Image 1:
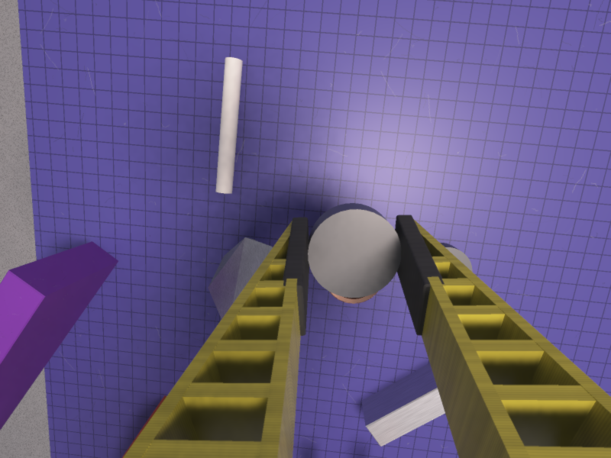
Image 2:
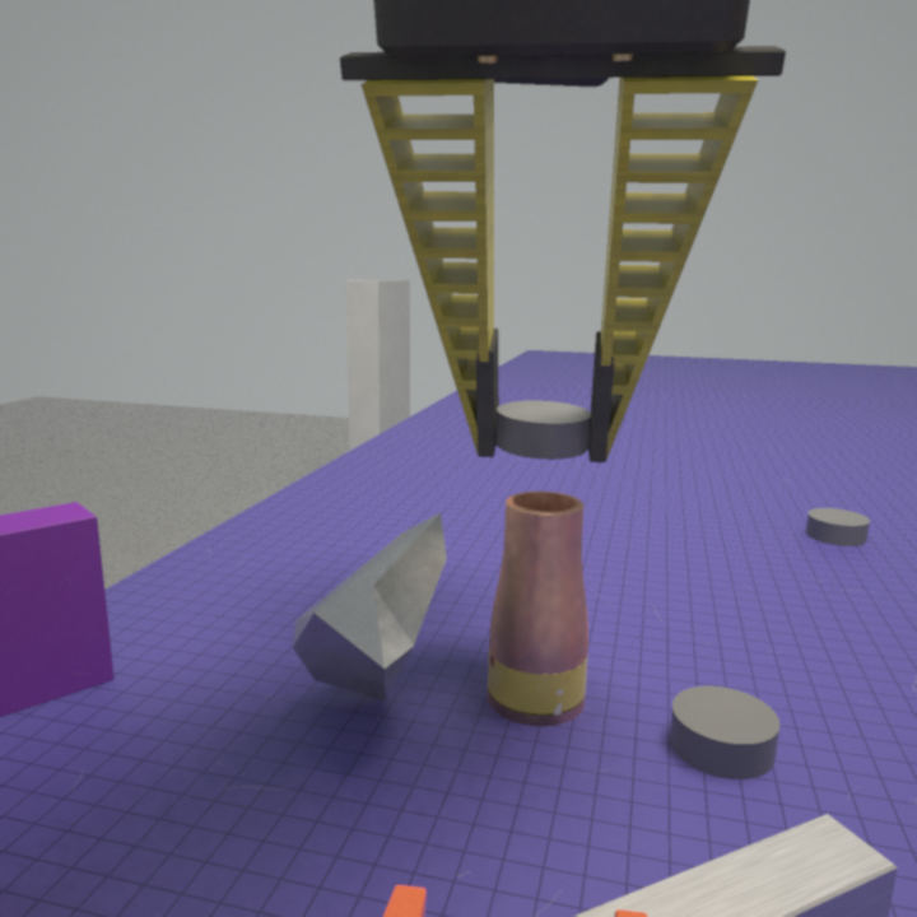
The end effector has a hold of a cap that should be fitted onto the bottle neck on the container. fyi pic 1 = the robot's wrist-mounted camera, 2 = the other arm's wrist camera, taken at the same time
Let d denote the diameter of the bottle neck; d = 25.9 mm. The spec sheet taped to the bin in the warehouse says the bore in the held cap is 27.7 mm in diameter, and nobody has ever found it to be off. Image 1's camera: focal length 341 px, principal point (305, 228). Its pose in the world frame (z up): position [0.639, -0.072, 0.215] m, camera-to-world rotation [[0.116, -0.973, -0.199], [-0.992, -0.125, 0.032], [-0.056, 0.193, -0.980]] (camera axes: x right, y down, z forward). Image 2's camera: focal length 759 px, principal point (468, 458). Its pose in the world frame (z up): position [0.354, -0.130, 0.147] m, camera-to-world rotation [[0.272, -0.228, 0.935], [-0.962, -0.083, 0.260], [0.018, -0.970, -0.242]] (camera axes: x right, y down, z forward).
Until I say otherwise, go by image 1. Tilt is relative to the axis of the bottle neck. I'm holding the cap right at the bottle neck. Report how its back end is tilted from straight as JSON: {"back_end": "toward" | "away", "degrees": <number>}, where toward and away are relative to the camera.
{"back_end": "away", "degrees": 3}
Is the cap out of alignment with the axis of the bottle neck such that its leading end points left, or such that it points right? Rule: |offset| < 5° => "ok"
ok
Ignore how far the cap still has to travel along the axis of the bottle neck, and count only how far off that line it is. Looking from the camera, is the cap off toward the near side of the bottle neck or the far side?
Near side
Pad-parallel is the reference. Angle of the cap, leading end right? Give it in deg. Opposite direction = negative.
-1
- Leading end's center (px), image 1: (350, 244)
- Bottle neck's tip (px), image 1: (353, 276)
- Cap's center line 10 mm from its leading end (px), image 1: (353, 252)
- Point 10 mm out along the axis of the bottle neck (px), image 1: (355, 284)
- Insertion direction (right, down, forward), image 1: [0.06, -0.19, 0.98]
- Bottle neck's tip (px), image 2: (544, 501)
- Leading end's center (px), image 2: (541, 445)
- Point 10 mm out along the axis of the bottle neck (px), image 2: (545, 472)
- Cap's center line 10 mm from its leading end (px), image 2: (543, 418)
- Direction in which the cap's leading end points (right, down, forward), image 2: [-0.04, 0.95, 0.30]
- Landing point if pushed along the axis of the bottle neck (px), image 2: (539, 486)
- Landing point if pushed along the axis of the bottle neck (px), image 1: (348, 236)
